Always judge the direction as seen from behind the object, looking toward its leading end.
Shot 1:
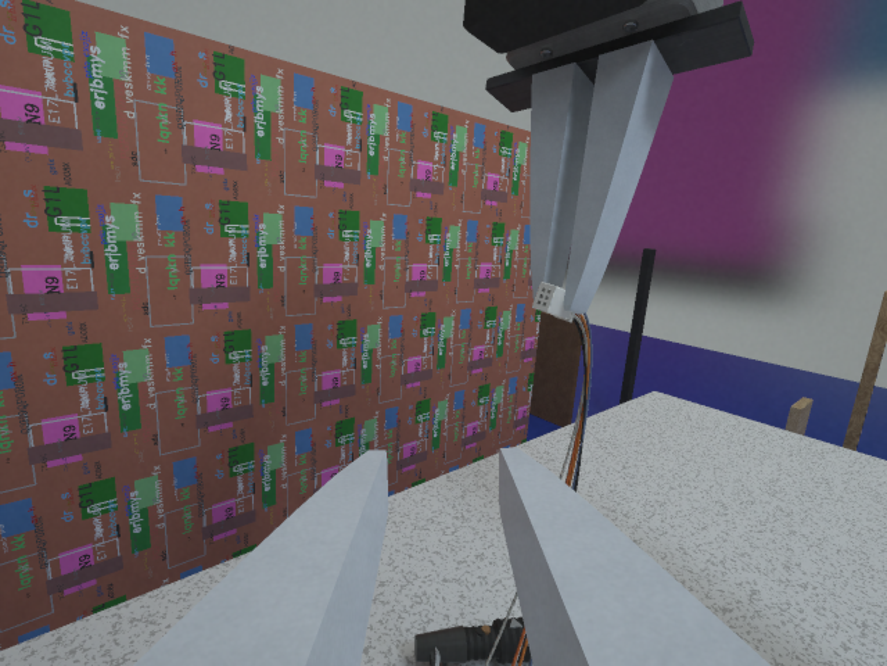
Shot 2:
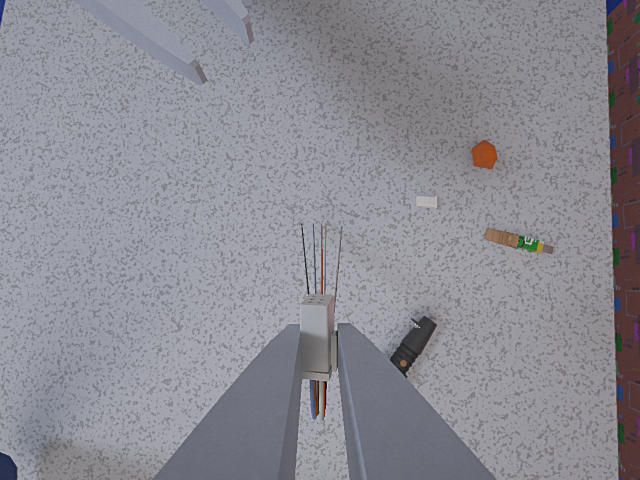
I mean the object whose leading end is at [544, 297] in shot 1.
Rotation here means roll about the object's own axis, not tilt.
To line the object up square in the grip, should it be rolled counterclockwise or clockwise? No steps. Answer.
Clockwise
